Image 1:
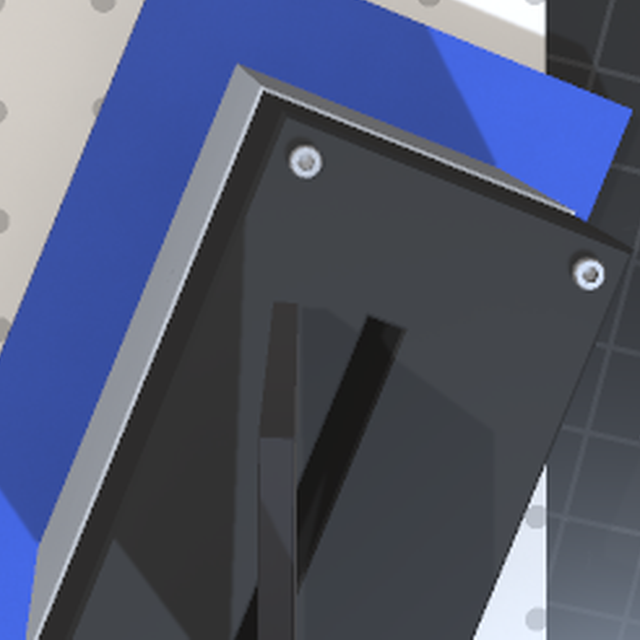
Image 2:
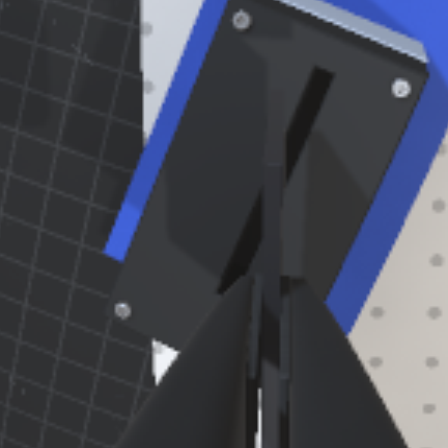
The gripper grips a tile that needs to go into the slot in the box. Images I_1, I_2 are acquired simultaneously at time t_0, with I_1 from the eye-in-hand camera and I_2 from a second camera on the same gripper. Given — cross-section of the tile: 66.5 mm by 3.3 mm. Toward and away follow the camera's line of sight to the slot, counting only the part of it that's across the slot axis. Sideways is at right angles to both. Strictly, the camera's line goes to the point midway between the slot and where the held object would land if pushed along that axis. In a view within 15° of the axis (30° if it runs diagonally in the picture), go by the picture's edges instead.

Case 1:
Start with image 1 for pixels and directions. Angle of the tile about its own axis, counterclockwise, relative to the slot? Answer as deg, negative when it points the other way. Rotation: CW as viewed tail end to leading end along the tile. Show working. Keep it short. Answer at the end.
Across its leading end, its midline runs from (271, 550) to (296, 550)
Matched to the slot, that would run from (272, 545) to (295, 555)
So it's rolled about 22° counterclockwise
So: 22
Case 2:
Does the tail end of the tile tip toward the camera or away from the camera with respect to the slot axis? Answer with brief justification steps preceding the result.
Leading end at (284, 550)
20 mm back along its center line: (281, 612)
If it were straight, that would be at (302, 618)
The difference has a component of 12.0 px toward the camera
At about 8.07 px/mm, that's 12.0 / 8.07 = 1.5 mm
Its tail end leans asin(1.5 / 20) = 4° that way, so its leading end points away from the camera
So: toward
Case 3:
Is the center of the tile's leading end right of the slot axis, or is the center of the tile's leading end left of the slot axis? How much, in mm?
left, 1.4 mm
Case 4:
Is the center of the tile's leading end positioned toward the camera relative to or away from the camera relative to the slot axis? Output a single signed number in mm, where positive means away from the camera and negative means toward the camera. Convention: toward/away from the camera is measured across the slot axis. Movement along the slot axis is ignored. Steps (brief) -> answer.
Image 1: leading end at (284, 550), slot at (293, 546)
Image 2: leading end at (276, 219), slot at (273, 190)
Let g be the gap along the axis, d the offset away from image 1's camera, and s the offset to the right in image 1
s ≈ -1.4 mm
In image 1 it looks 0.1 mm out along the axis: 0.4 g + 0.92 d + 0.01 s = 0.1
In image 2 it looks 6.1 mm out along the axis: 0.31 g - 0.71 d + 0.63 s = 6.1
Solving: g = 11.4 mm, d = -4.8 mm
So: -4.8
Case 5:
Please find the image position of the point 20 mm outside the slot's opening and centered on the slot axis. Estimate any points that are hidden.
(312, 610)
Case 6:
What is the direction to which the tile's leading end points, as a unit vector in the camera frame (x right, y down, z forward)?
[0.03, -0.01, 1.00]
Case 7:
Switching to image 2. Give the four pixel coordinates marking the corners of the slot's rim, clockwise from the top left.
(314, 66), (334, 75), (233, 301), (215, 293)
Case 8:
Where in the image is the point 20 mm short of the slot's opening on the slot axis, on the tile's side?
(260, 213)
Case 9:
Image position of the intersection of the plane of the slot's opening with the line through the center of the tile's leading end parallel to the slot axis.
(283, 206)
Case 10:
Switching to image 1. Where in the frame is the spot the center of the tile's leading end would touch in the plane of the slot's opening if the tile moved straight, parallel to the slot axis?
(275, 517)
